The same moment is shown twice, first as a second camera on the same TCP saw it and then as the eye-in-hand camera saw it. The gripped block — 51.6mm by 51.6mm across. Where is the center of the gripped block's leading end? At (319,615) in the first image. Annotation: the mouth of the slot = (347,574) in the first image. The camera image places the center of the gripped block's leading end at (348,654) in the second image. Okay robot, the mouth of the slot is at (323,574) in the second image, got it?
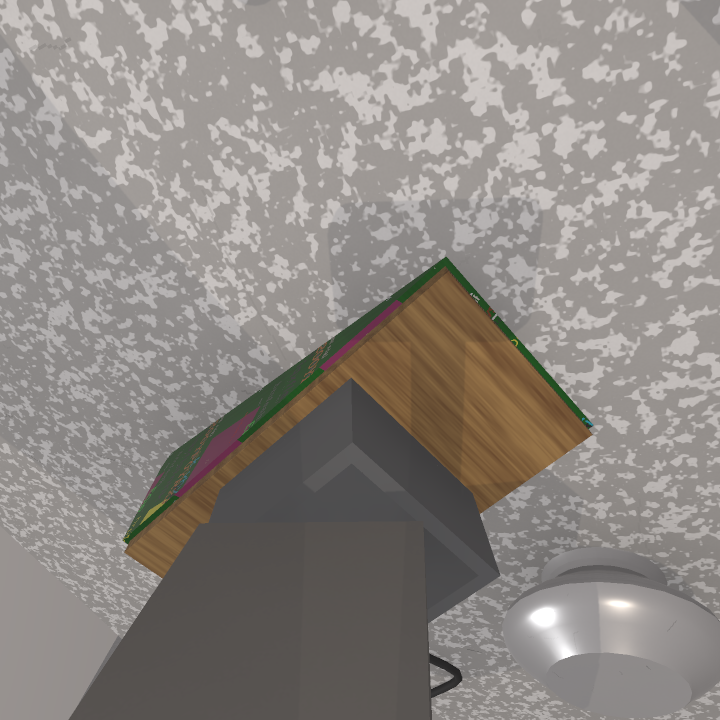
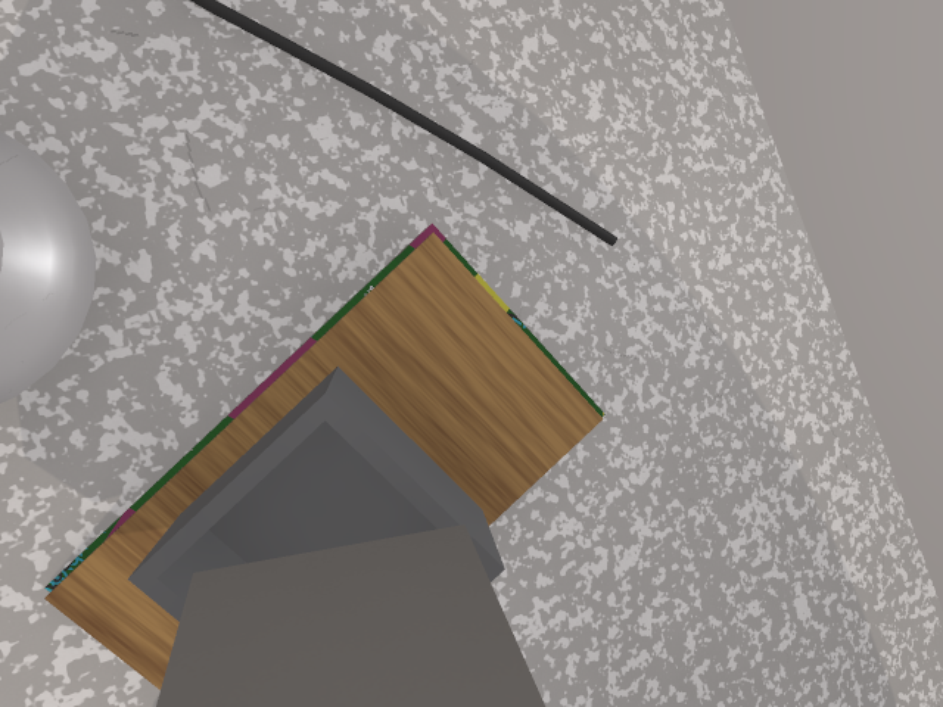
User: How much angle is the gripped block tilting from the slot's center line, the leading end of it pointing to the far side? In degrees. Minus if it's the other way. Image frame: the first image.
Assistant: +8

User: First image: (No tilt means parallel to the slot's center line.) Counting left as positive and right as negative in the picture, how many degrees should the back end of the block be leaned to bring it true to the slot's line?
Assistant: -7°

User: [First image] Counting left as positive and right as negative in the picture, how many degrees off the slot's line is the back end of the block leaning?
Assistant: 7°

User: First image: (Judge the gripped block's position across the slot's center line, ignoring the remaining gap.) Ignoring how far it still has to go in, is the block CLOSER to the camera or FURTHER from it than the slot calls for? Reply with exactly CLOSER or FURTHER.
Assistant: CLOSER

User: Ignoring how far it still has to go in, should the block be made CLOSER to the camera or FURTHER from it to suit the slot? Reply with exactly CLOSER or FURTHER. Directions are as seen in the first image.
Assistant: FURTHER

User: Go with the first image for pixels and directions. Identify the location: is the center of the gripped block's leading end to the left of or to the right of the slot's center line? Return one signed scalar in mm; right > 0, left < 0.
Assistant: -7.0
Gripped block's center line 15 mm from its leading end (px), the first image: (307,666)
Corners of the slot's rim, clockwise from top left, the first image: (214,572), (351,463), (478,575), (344,665)
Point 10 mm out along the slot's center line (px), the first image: (347,603)
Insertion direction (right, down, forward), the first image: [-0.02, -0.40, 0.91]
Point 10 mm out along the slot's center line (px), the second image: (319,596)
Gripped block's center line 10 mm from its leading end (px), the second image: (352,692)
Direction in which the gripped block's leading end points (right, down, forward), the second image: [-0.25, -0.28, 0.93]
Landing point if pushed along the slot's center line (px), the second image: (353,601)
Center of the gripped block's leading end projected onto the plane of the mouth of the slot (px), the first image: (322,554)
